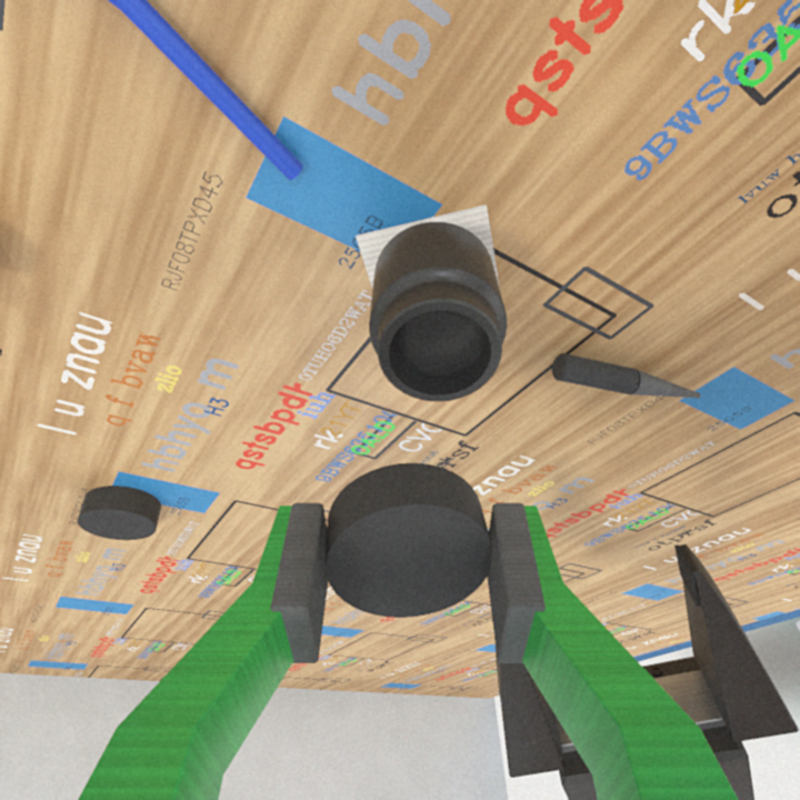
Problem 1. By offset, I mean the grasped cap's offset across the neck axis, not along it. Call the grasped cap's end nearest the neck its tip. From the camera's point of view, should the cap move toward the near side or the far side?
Toward the near side.

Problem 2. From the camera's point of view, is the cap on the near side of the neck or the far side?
The far side.

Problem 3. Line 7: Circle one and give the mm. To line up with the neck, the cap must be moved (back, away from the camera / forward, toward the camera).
Forward, toward the camera, 26 mm

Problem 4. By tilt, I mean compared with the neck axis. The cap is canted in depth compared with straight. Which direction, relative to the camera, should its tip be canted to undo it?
Toward the camera

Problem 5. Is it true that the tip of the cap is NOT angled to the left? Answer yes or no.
no

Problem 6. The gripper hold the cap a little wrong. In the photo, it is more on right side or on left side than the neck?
Left side
